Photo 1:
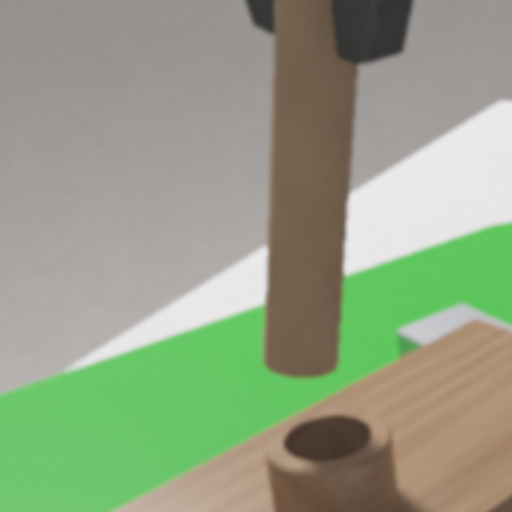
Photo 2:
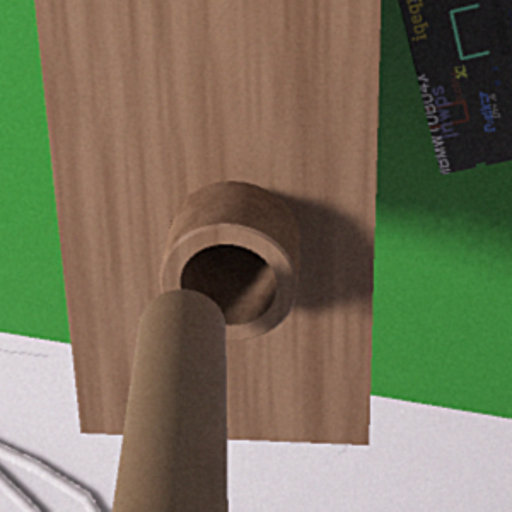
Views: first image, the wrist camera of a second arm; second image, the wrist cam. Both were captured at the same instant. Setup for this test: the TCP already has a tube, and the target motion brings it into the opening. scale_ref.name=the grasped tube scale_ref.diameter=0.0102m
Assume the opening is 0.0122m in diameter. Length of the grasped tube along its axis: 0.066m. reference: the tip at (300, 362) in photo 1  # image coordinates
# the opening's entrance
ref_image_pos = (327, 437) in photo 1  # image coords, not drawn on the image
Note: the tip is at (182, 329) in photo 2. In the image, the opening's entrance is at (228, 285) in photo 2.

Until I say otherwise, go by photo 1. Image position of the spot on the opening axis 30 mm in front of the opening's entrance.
(299, 233)
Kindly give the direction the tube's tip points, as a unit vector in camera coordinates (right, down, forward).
[-0.13, 0.90, 0.42]
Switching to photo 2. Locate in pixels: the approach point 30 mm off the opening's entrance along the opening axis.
(204, 462)
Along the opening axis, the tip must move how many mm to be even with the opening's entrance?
10.0 mm
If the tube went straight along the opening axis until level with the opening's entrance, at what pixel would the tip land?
(192, 279)
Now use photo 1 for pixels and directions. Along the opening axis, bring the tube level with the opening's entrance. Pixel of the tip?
(309, 425)
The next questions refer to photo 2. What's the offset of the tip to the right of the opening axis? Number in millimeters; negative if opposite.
-4.6
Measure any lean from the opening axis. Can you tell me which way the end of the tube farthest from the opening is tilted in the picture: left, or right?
Right
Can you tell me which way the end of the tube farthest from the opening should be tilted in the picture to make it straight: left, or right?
Left
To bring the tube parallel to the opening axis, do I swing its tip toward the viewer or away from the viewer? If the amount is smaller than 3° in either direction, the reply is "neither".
toward
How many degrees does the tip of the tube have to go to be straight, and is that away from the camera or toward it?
9°, toward the camera
